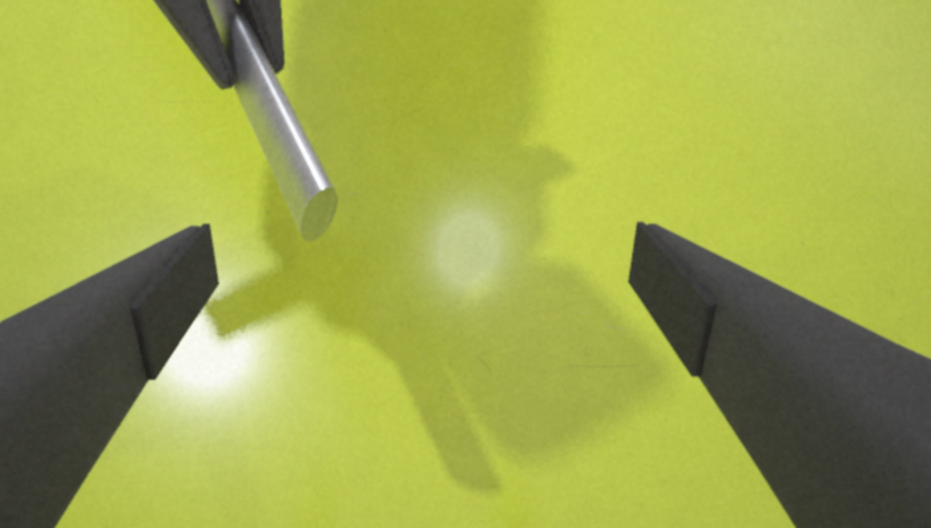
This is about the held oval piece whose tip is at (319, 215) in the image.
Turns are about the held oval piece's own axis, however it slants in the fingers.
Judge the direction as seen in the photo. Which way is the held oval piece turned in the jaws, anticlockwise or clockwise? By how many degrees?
clockwise, 15°
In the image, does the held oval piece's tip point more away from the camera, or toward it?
toward
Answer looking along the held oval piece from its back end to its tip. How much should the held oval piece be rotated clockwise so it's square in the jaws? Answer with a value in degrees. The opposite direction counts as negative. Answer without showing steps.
15
